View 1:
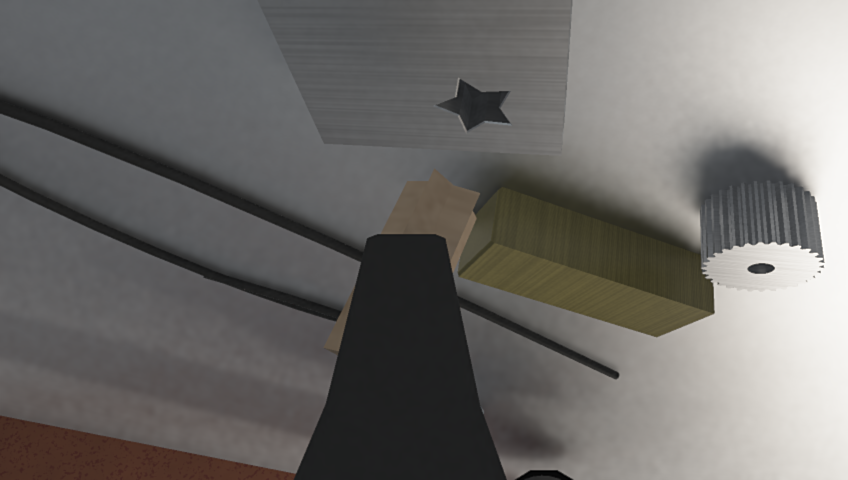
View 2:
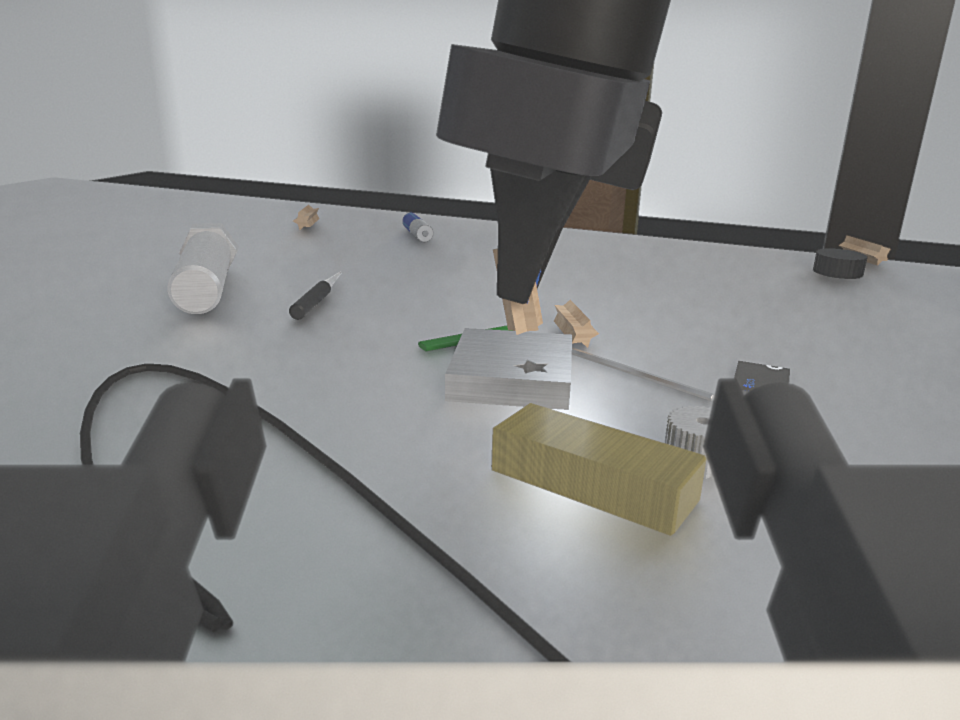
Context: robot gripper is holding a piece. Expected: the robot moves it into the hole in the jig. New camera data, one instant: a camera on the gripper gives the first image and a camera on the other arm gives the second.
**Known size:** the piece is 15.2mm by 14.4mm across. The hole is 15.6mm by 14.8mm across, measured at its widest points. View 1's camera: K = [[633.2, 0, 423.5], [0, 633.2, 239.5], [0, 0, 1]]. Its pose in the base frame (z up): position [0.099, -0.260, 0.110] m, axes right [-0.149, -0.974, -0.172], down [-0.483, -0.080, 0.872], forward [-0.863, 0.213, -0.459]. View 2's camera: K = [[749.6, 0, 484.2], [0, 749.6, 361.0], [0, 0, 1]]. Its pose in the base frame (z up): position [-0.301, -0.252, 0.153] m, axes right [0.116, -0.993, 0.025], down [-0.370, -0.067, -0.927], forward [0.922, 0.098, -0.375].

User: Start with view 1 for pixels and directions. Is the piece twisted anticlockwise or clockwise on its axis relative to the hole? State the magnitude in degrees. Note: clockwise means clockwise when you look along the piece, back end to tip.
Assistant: Clockwise, 9 degrees
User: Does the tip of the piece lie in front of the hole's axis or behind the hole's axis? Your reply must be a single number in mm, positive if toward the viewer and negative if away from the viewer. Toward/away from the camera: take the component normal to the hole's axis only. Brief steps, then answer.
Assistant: View 1: tip at [446, 194], hole at [475, 107]
View 2: tip at [526, 328], hole at [532, 366]
Let g be the gap along the axis, d the offset away from view 1's camera, and s the offset to the right in view 1
s ≈ -2.6 mm
In view 1 it looks 16.7 mm out along the axis: 0.77 g + 0.64 d + 0.01 s = 16.7
In view 2 it looks 16.2 mm out along the axis: 0.93 g - 0.37 d - 0.09 s = 16.2
Solving: g = 18.6 mm, d = 3.7 mm
So: -3.7
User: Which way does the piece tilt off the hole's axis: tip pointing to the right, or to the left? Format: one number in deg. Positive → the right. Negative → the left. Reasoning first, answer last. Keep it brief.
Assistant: Tip at [446, 194]
10 mm back along its center line: [425, 238]
If it were straight, that would be at [437, 241]
The difference has a component of 12.0 px to the left
At about 5.52 px/mm, that's 12.0 / 5.52 = 2.2 mm
Its back end leans asin(2.2 / 10) = 13° that way, so its tip points to the right
So: 13
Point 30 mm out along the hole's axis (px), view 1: [452, 240]
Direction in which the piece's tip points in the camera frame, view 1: [0.38, -0.83, 0.41]
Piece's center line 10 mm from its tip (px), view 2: [522, 306]
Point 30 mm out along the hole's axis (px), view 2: [535, 301]
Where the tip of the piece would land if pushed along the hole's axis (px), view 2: [524, 369]
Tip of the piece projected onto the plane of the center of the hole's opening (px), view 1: [460, 116]
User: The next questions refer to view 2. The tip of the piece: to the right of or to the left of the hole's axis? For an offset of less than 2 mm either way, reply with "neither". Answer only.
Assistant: Left
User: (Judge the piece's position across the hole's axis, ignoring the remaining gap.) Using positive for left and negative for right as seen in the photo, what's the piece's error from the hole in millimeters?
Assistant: +3.5 mm
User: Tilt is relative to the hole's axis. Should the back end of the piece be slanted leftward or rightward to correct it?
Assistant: It should be slanted rightward.
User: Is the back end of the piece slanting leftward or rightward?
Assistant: It slants leftward.
